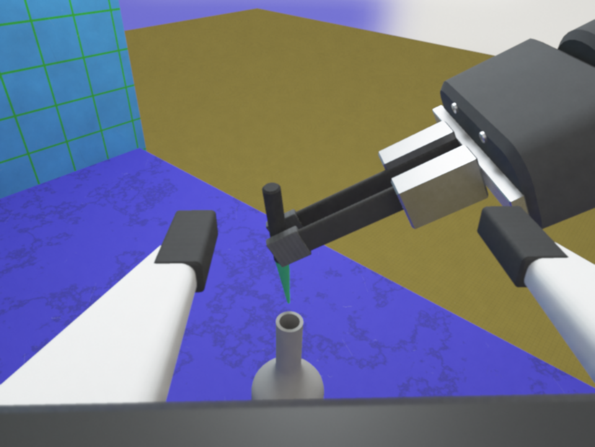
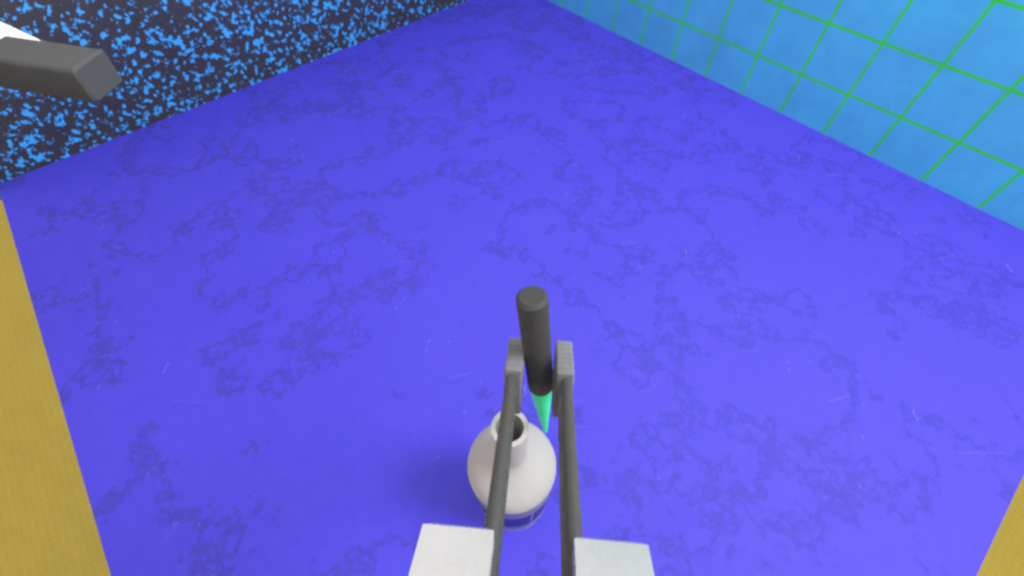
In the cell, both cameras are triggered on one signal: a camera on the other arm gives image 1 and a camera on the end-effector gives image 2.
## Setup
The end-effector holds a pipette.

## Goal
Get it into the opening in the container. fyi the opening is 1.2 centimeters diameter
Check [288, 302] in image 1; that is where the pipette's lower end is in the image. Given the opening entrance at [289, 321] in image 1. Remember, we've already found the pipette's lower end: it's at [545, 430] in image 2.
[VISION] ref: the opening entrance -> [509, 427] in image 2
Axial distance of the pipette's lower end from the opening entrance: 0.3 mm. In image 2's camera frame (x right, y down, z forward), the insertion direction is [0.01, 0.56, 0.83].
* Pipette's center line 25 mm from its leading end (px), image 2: [542, 403]

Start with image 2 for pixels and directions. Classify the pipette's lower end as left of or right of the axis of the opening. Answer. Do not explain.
Right

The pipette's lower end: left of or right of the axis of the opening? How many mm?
15.0 mm right
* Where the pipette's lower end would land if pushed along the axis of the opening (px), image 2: [545, 430]
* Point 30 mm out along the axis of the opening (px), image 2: [508, 402]

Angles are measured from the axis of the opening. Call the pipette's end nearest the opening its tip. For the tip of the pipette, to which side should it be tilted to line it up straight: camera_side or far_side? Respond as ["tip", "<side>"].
["tip", "far_side"]

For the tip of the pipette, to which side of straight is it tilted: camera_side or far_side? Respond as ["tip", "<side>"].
["tip", "camera_side"]
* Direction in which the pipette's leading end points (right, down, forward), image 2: [0.10, 0.66, 0.74]
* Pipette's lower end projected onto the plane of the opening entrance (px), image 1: [288, 302]

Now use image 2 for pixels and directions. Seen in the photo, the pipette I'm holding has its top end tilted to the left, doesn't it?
Yes

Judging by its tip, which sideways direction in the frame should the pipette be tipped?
Left
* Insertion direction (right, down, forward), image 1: [-0.03, 0.82, 0.58]
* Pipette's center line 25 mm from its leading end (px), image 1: [284, 274]
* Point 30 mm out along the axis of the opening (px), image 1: [290, 283]

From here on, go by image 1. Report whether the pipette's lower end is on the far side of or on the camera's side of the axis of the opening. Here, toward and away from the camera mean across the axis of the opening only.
Far side

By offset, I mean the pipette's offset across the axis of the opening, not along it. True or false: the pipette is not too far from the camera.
False
